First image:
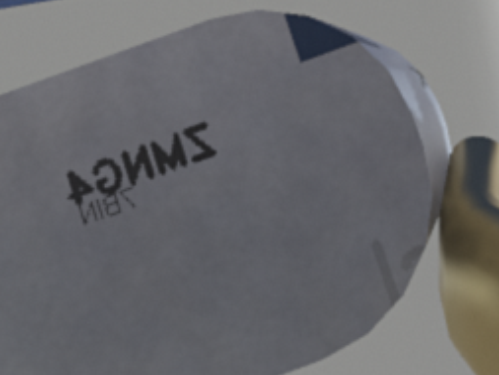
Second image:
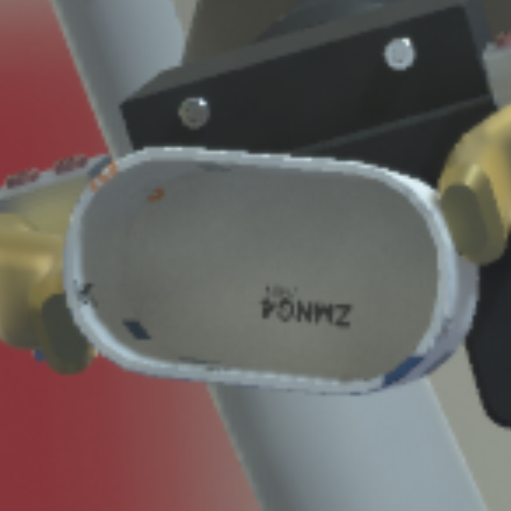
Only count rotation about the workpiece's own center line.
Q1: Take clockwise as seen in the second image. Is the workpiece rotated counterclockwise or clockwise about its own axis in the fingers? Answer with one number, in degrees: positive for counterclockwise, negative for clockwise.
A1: -20

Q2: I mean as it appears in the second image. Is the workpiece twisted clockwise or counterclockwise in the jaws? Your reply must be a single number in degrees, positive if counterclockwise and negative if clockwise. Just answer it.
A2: -20

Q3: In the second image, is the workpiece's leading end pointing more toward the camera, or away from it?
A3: toward

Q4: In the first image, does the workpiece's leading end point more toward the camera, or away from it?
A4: away
